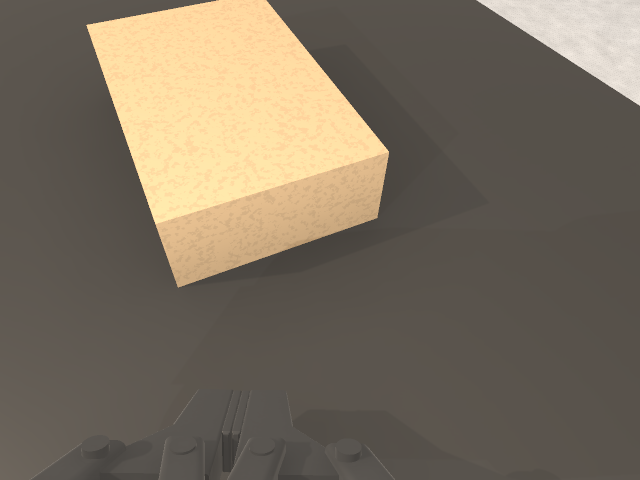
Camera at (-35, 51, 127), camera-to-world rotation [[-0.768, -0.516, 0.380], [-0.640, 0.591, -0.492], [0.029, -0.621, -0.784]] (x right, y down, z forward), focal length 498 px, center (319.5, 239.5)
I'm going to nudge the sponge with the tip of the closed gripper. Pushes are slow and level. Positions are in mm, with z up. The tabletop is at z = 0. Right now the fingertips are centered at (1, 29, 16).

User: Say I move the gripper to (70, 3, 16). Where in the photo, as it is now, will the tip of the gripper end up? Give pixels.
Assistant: (141, 195)

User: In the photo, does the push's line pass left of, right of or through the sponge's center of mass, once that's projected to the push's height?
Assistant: Left of it

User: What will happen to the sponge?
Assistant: It slides, and turns clockwise by about 15° (seen from above).
